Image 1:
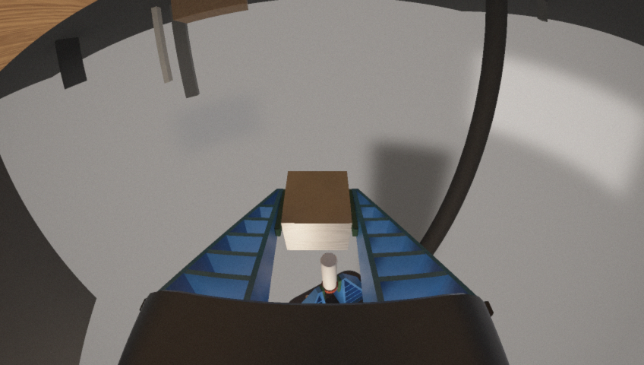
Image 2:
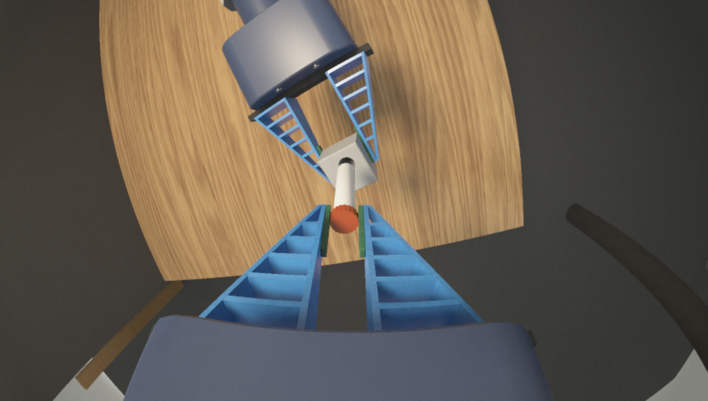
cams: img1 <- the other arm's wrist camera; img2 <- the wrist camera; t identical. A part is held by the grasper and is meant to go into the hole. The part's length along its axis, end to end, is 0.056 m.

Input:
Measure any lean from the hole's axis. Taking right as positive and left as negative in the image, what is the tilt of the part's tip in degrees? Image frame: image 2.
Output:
-4°

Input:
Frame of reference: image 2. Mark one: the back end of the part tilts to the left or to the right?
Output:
right

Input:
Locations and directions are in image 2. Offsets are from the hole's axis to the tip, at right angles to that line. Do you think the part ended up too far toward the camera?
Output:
Yes

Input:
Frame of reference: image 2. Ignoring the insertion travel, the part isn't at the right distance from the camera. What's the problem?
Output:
It's too close to the camera.
